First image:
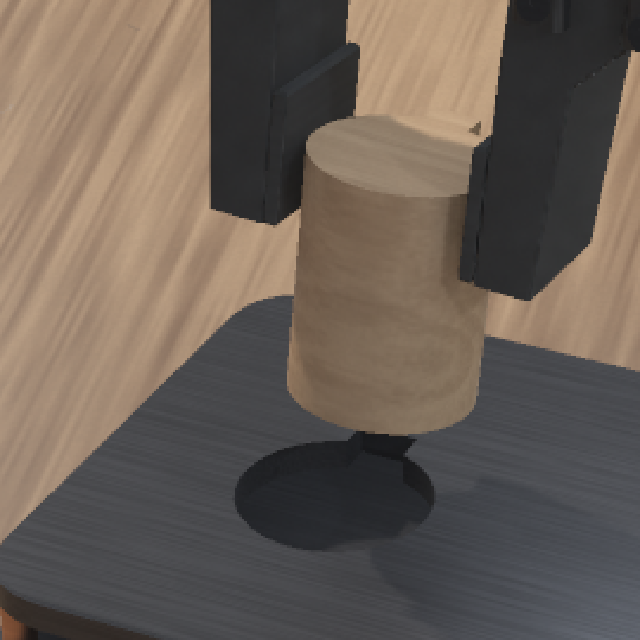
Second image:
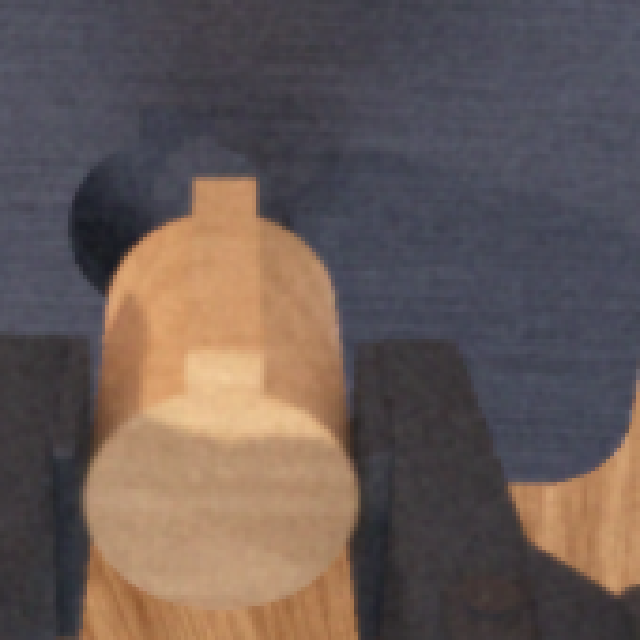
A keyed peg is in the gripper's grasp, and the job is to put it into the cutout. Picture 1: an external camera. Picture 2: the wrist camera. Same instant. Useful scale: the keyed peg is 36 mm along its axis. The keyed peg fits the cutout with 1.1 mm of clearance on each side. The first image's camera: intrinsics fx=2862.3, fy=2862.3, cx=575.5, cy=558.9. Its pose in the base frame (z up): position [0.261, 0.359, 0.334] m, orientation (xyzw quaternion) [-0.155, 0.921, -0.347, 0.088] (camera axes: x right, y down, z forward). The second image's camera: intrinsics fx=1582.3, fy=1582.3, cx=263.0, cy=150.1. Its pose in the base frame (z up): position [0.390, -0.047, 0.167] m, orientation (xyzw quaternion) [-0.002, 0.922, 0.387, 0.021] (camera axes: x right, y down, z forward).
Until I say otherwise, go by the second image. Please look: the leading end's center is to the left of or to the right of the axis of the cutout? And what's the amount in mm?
right, 6 mm
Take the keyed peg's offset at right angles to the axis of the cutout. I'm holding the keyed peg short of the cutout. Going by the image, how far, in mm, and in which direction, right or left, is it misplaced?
6 mm, right
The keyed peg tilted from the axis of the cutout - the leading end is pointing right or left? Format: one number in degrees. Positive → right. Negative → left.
-3
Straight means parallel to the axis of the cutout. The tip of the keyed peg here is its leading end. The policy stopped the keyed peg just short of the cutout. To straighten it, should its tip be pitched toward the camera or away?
Its tip should be pitched toward the camera.
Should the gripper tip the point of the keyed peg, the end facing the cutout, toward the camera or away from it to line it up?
Toward the camera
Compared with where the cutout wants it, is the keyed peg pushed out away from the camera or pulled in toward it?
Pulled in
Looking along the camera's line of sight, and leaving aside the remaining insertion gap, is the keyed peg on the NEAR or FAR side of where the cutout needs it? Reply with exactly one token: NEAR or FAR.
NEAR
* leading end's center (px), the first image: [381, 387]
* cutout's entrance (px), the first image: [334, 494]
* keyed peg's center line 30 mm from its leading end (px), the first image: [401, 195]
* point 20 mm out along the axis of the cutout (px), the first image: [333, 378]
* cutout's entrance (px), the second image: [179, 234]
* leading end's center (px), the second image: [222, 312]
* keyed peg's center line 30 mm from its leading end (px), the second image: [221, 467]
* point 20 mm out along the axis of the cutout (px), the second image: [165, 328]
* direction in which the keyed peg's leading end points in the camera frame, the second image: [-0.02, -0.44, 0.90]
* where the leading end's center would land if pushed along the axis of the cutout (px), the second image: [230, 224]
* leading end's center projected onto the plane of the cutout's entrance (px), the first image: [381, 498]
